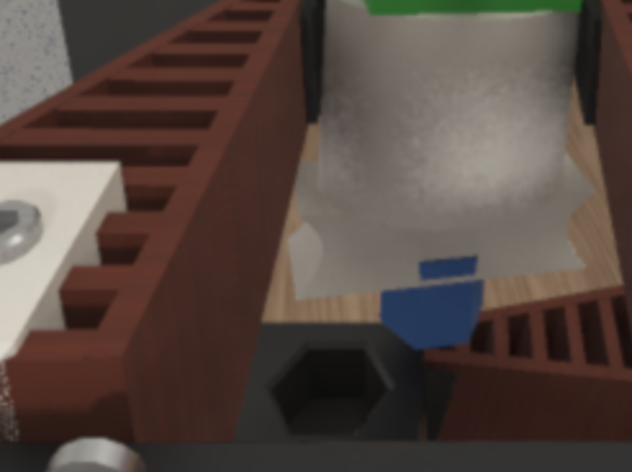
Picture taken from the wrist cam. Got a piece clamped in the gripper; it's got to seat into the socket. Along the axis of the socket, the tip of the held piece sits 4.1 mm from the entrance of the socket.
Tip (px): [431, 316]
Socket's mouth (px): [329, 385]
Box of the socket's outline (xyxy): [273, 344, 385, 431]
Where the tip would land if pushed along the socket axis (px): [431, 339]

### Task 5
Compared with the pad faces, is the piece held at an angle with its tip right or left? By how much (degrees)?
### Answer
Left, 4 degrees

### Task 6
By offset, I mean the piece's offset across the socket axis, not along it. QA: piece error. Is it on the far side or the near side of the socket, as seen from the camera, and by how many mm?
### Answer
Far side, 5.8 mm

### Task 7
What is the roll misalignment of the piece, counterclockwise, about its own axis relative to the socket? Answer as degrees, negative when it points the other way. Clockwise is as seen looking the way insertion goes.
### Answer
15

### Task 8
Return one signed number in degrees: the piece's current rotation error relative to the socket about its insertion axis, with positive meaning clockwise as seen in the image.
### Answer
-15

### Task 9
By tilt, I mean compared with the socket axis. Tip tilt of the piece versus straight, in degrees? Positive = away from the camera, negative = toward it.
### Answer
-7°

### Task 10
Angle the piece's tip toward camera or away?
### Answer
away

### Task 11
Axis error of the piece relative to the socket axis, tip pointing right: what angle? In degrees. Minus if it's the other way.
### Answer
-5

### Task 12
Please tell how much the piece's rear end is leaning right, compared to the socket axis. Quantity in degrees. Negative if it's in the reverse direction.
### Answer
5
